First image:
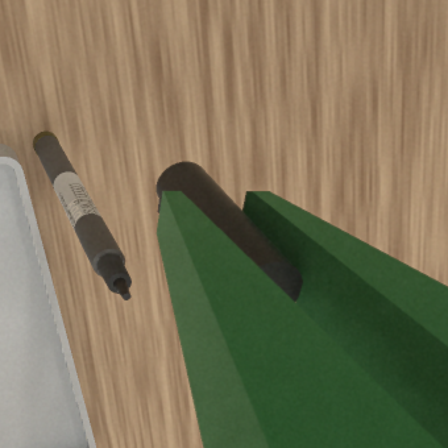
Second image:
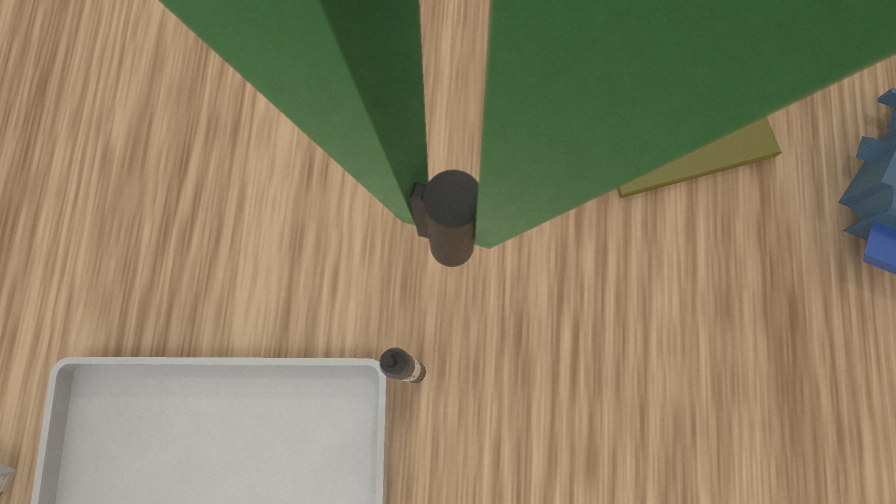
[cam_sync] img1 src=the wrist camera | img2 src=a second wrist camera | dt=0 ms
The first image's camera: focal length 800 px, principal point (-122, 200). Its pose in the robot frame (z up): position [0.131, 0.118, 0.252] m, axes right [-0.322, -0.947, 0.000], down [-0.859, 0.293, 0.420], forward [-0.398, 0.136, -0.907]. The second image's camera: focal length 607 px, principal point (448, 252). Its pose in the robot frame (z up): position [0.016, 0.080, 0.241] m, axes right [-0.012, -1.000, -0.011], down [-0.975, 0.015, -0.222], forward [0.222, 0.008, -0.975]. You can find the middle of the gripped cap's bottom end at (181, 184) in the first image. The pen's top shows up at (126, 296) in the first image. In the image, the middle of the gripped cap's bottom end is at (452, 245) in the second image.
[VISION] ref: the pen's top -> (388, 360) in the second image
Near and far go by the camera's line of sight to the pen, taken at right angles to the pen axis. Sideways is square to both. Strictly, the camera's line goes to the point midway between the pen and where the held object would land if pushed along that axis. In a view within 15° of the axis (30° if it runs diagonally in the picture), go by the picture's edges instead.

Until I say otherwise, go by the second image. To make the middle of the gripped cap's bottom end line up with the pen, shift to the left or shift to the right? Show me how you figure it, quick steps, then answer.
Leading end at (452, 245), pen at (388, 360)
Gap along the axis ≈ 4.4 mm
Pushed straight on, it lands at (452, 249)
Its miss has a component of 62.6 px to the right
Scale that way ≈ 4.21 px/mm
Offset = 62.6 / 4.21 = 14.9 mm
=> left
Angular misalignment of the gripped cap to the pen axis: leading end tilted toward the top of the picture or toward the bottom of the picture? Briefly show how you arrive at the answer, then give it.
Leading end at (452, 245)
30 mm back along its center line: (452, 213)
If it were straight, that would be at (451, 208)
The difference has a component of 4.8 px toward the bottom of the picture
At about 5.15 px/mm, that's 4.8 / 5.15 = 0.9 mm
Its rear end leans asin(0.9 / 30) = 2° that way, so its leading end points toward the top of the picture
=> up
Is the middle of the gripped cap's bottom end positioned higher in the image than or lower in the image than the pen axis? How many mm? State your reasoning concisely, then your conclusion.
Leading end at (452, 245), pen at (388, 360)
Gap along the axis ≈ 4.4 mm
Pushed straight on, it lands at (452, 249)
Its miss has a component of 110.3 px toward the top of the picture
Scale that way ≈ 4.19 px/mm
Offset = 110.3 / 4.19 = 26.3 mm
=> 26.3 mm higher
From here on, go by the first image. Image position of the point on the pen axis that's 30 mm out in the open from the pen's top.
(171, 380)
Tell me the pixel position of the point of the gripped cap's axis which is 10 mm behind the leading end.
(199, 206)
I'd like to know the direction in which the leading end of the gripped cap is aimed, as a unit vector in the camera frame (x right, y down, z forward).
[-0.02, -0.44, 0.90]
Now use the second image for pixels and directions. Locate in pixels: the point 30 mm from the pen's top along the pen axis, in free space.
(370, 352)
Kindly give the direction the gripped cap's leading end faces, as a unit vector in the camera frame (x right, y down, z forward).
[0.00, 0.19, 0.98]
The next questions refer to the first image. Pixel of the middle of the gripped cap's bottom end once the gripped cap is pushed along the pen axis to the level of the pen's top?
(173, 175)
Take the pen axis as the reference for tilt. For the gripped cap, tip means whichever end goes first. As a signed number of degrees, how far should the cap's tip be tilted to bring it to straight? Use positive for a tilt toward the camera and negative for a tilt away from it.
-2°
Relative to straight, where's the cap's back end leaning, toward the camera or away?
It's leaning away from the camera.
